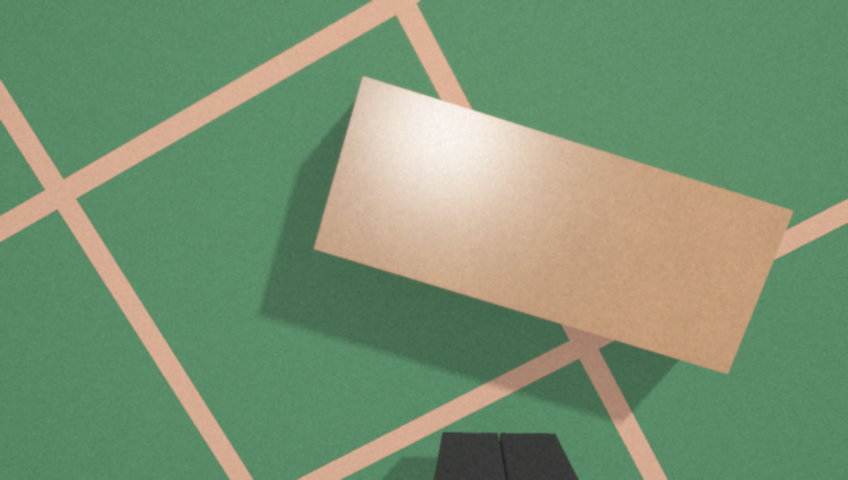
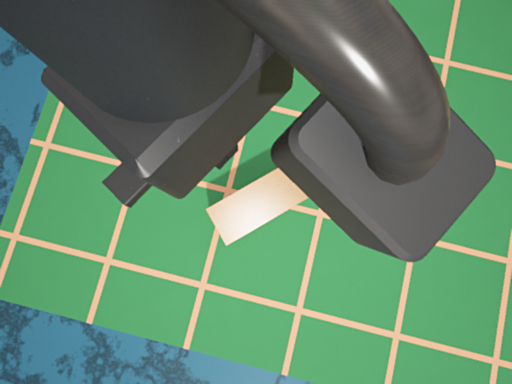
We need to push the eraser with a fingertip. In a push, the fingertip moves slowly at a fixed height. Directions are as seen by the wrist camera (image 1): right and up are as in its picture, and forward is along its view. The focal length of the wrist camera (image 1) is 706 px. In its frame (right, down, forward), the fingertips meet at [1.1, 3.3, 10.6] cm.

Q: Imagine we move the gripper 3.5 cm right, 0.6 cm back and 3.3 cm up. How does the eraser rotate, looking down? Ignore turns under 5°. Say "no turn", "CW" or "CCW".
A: CCW
